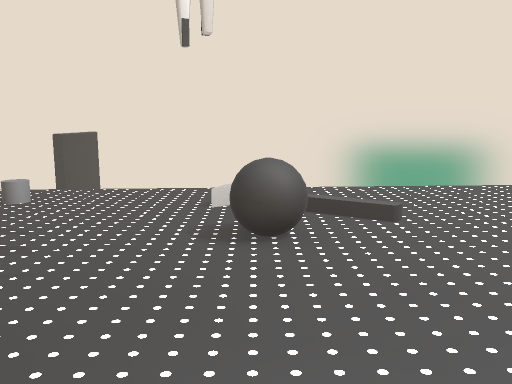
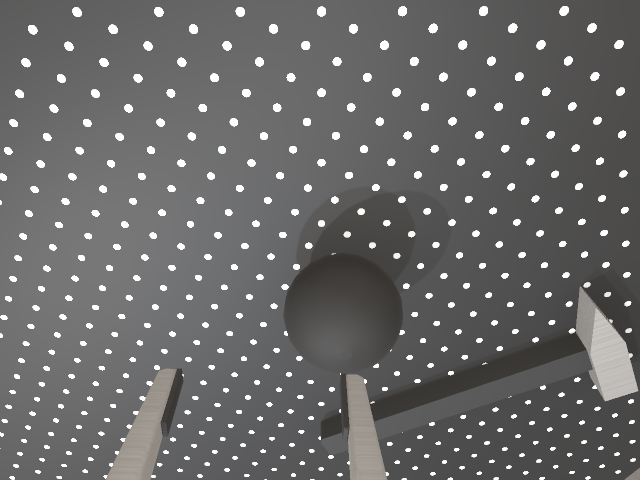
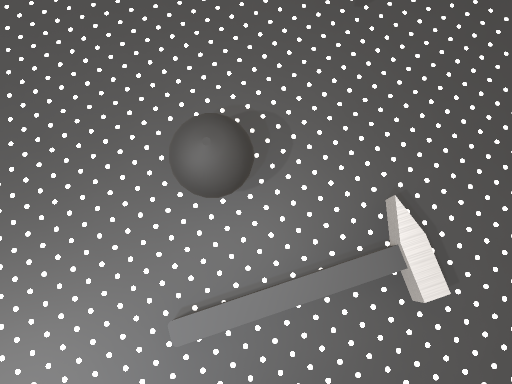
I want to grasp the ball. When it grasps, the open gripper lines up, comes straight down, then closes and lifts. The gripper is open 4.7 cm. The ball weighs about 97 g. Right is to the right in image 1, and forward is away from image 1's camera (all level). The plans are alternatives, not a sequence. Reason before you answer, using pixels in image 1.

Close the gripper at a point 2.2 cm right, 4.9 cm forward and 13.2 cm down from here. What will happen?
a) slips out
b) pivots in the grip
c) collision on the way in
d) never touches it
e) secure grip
Open fingertips: [223, 207] and [243, 217]
Their height above the table: 2.3 cm
Way in: clear.
The fingers overlap it by 2.5 cm from their tips.
They meet a corner or a slope.
That's too steep for friction to hold.
Answer: a

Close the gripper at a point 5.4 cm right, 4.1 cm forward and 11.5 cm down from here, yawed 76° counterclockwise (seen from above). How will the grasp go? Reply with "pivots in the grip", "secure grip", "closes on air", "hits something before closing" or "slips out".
Open fingertips: [242, 194] and [298, 192]
Their height above the table: 4.0 cm
Way in: a finger hits the ball at [297, 177].
Answer: hits something before closing
